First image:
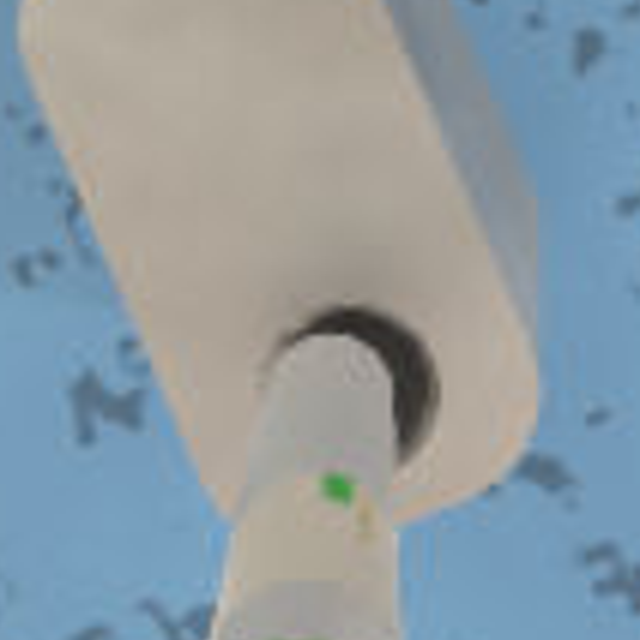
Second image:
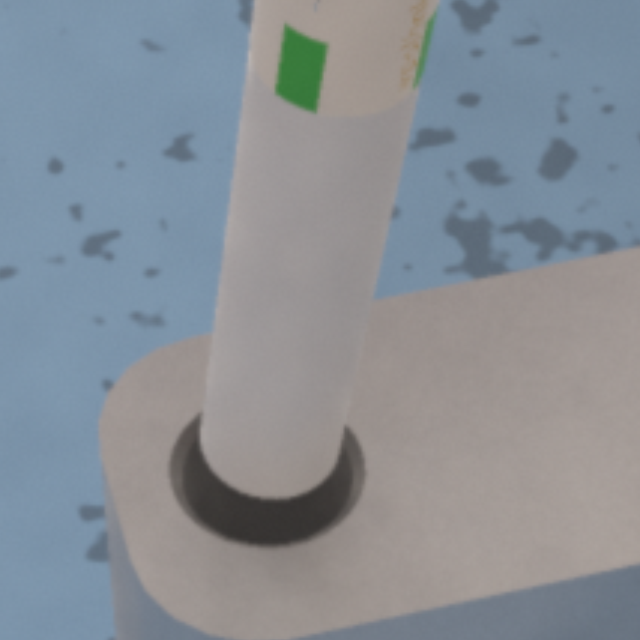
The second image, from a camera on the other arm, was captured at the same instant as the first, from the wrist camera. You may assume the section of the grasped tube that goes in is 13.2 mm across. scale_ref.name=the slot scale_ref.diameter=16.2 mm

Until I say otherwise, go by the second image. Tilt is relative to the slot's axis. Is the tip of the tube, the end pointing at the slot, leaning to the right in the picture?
No
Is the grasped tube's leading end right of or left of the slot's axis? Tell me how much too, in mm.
0.2 mm right
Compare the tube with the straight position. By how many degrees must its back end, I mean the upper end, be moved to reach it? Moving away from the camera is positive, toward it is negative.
+5°
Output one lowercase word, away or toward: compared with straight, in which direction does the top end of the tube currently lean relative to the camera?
toward
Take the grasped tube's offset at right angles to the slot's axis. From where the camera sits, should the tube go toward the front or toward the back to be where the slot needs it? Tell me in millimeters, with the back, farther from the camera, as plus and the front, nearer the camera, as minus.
-2.1 mm
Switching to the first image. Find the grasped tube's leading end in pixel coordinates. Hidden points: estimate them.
(328, 396)
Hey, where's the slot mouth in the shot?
(350, 393)
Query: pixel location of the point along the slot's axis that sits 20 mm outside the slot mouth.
(332, 463)
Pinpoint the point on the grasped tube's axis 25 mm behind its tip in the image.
(322, 460)
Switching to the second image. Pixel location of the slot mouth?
(267, 468)
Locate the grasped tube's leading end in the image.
(269, 444)
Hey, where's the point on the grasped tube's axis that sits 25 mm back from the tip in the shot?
(296, 285)
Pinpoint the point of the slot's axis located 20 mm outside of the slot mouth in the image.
(268, 329)
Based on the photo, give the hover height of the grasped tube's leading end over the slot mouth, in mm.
0.9
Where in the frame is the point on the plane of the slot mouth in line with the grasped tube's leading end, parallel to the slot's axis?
(268, 450)
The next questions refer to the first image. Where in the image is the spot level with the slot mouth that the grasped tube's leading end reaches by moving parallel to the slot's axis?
(329, 394)
